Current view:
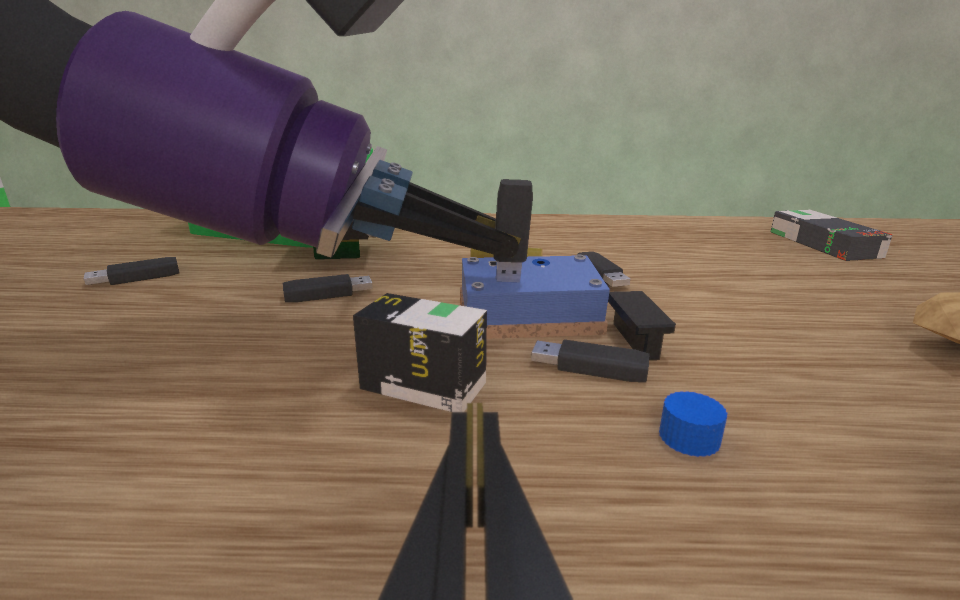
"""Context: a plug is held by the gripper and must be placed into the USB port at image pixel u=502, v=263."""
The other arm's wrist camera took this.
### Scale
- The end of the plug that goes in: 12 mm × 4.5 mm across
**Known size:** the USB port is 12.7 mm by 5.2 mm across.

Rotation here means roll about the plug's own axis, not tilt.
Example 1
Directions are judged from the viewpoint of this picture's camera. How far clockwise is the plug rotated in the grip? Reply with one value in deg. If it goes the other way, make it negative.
-0.3
